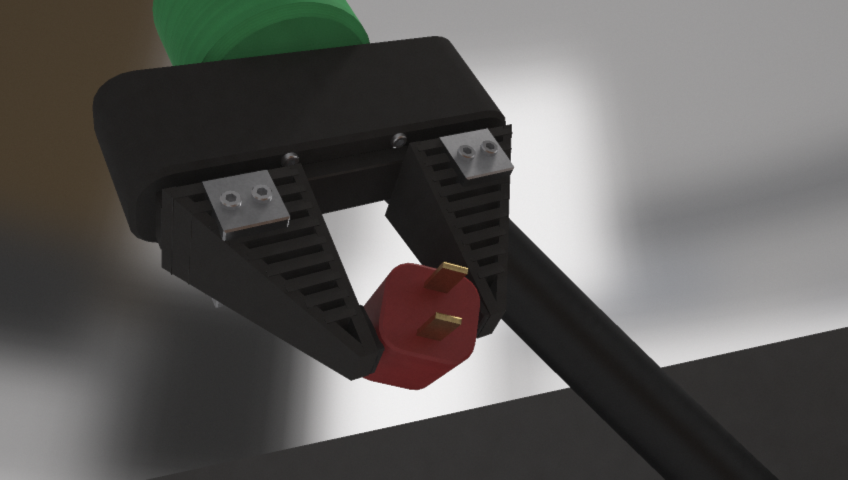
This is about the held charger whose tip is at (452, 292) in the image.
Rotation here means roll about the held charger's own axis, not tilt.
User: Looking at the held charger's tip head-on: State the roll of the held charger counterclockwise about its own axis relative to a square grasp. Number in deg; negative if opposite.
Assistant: -31
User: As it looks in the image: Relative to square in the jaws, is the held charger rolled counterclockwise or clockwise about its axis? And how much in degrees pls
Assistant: clockwise, 31°
